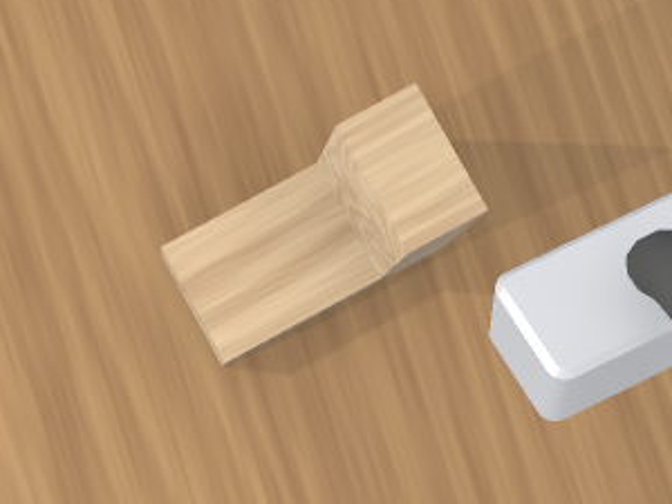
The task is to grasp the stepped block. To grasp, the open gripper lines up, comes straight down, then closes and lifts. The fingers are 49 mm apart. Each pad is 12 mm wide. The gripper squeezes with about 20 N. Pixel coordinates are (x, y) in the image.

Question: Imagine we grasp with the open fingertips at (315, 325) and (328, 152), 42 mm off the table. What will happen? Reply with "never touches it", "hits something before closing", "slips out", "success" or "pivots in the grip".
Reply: hits something before closing
